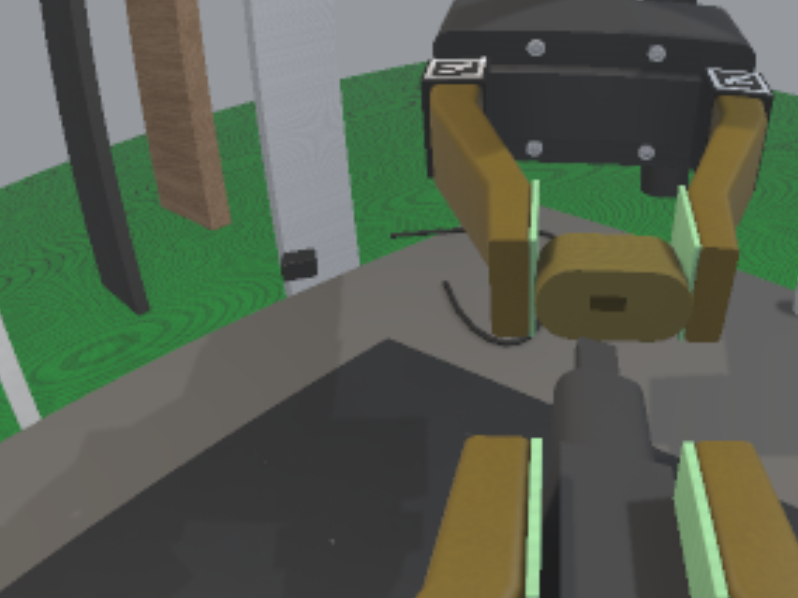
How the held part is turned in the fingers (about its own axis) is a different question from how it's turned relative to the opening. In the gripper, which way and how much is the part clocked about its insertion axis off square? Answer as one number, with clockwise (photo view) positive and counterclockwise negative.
14°
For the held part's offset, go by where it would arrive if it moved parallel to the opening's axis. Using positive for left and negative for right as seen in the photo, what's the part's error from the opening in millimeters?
+3 mm
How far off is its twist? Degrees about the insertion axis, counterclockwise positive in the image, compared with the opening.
-14
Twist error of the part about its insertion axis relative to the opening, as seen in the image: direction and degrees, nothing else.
clockwise 14°
